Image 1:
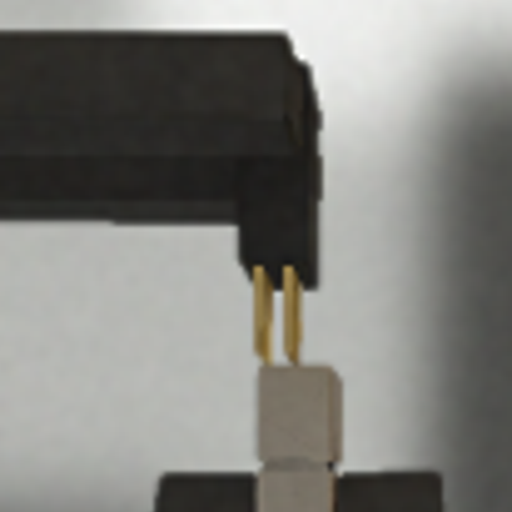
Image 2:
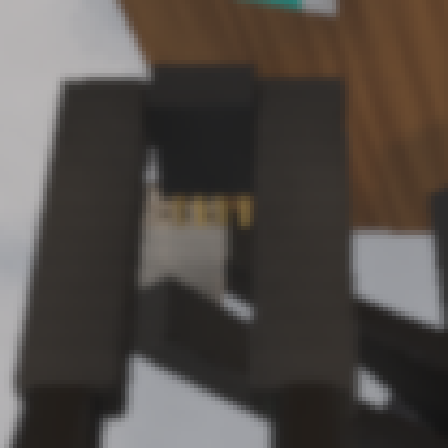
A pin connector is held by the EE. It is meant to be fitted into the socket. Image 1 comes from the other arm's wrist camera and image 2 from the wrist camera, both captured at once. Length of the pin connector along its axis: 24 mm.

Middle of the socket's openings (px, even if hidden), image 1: x=302, y=370
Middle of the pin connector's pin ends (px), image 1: x=278, y=360
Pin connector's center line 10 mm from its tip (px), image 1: x=279, y=243
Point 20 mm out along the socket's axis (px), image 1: x=304, y=140
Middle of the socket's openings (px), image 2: x=177, y=205
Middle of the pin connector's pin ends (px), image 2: x=213, y=216
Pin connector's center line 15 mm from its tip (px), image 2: x=205, y=135
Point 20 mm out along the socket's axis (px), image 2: x=174, y=94
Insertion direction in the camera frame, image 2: [-0.05, 0.61, 0.79]
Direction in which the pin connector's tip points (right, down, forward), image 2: [0.02, 0.61, 0.79]
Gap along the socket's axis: 0 mm
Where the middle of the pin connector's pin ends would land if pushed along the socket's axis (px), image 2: x=213, y=218
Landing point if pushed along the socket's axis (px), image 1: x=278, y=365

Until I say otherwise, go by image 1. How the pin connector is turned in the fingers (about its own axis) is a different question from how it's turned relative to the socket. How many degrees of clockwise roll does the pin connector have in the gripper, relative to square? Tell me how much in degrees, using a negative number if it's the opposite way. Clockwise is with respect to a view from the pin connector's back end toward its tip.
0

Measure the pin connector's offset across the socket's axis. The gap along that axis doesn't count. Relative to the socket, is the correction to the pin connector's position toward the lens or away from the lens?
Away from the lens

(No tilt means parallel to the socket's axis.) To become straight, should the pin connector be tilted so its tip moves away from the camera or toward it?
It should be tilted so its tip moves away from the camera.
